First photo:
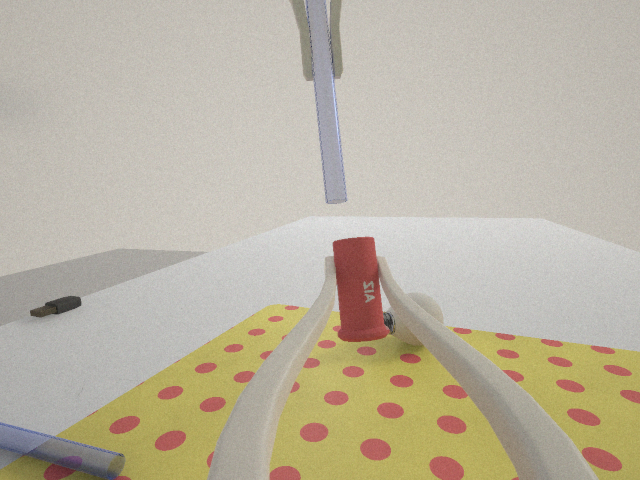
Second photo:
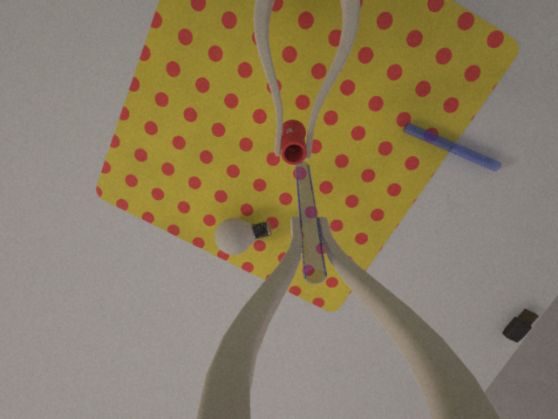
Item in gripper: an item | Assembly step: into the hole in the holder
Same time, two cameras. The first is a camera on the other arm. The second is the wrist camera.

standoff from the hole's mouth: 15 mm
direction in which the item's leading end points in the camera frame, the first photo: [0.10, 0.99, -0.11]
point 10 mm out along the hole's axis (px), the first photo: (350, 212)

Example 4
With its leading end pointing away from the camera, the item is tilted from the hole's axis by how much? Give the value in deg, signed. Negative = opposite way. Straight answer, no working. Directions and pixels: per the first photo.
0
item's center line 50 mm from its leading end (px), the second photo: (308, 221)
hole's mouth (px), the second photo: (294, 153)

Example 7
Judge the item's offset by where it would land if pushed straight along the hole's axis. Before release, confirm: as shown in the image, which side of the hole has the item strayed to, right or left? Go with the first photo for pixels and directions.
Left

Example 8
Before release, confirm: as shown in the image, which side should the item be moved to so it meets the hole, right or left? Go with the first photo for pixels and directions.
Right
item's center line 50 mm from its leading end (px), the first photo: (323, 74)
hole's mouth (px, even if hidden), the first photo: (353, 239)
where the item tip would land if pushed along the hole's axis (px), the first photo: (340, 241)
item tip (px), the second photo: (302, 168)
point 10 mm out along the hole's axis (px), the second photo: (294, 161)
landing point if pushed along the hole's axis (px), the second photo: (301, 156)
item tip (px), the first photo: (336, 201)
